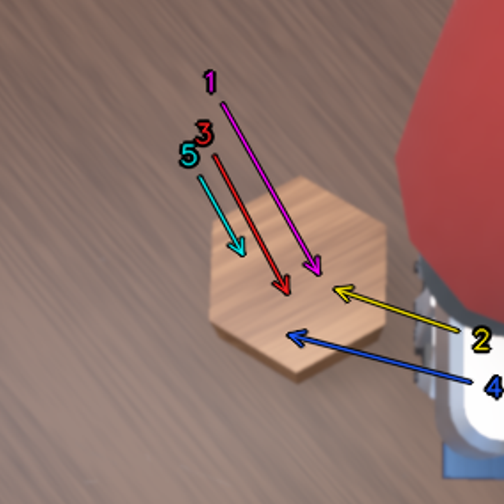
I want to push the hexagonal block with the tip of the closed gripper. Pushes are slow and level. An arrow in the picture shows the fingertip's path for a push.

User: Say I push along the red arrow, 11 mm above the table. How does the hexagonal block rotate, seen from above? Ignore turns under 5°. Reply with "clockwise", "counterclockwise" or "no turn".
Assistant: counterclockwise
